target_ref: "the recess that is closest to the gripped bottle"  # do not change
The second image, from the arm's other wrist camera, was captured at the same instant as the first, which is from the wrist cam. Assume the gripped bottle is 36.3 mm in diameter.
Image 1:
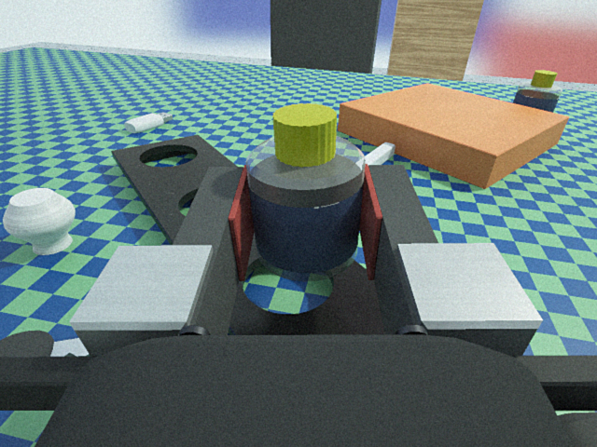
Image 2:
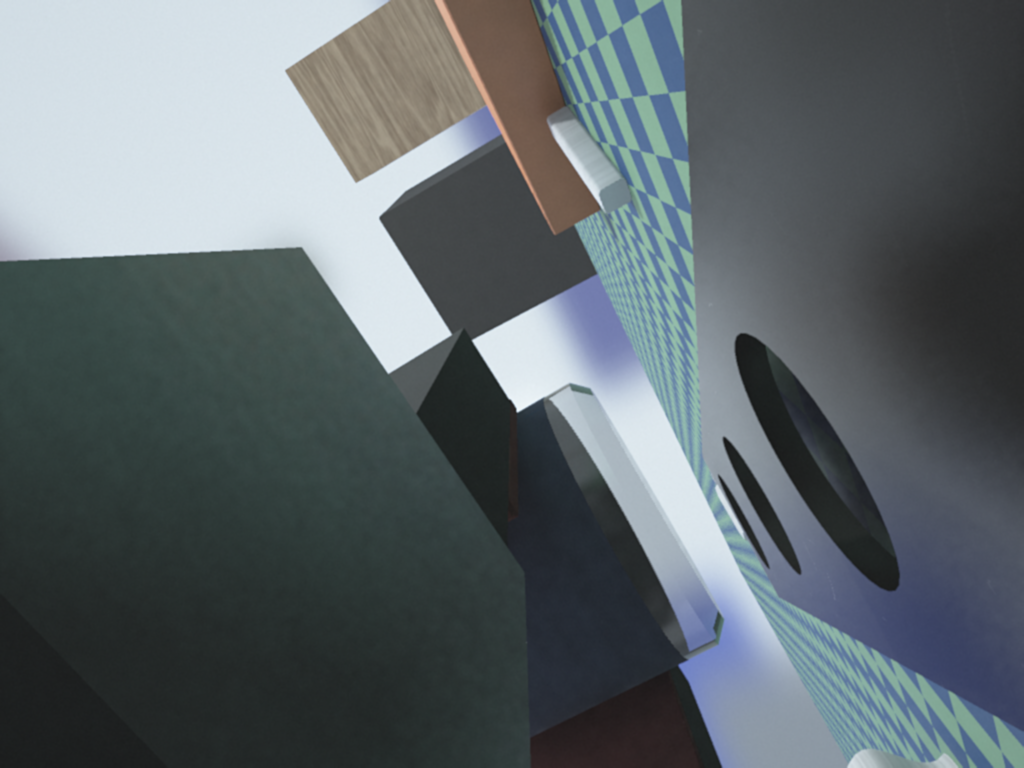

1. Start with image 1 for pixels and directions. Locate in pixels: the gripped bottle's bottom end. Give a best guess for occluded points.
(307, 249)
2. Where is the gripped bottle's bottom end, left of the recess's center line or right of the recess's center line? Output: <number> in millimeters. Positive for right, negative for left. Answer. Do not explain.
6.9
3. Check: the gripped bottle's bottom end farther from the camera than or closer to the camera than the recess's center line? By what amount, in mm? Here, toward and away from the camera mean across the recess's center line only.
5.9 mm closer
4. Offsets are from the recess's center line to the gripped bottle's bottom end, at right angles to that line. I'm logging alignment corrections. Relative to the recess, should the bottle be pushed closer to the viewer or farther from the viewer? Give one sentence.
It should be pushed farther from the viewer.
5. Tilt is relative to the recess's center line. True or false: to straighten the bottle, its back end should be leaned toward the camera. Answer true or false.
false
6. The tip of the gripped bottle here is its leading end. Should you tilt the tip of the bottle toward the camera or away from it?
toward
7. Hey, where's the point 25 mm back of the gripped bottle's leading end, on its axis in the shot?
(306, 190)
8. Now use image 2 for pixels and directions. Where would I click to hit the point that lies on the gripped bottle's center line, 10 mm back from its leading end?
(586, 532)
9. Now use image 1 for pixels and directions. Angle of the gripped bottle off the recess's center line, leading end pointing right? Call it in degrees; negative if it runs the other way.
3
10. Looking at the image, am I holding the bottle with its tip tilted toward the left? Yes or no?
No
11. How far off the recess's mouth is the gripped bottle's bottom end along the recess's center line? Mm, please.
20.3 mm
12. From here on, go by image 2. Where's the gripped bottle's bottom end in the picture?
(653, 496)
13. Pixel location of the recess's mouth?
(804, 455)
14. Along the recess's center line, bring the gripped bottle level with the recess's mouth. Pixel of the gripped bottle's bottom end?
(806, 427)
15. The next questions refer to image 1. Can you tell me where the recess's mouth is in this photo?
(288, 279)
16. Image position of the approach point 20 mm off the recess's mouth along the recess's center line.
(288, 239)
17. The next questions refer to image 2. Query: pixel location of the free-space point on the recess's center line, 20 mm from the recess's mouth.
(668, 515)
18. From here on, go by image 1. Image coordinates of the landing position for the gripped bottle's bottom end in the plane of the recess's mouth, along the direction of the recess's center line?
(305, 289)
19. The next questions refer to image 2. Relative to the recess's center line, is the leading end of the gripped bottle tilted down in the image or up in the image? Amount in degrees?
4 degrees up
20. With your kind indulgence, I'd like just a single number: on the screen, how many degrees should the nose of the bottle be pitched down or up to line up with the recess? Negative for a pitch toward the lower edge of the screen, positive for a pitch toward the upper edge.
-4°
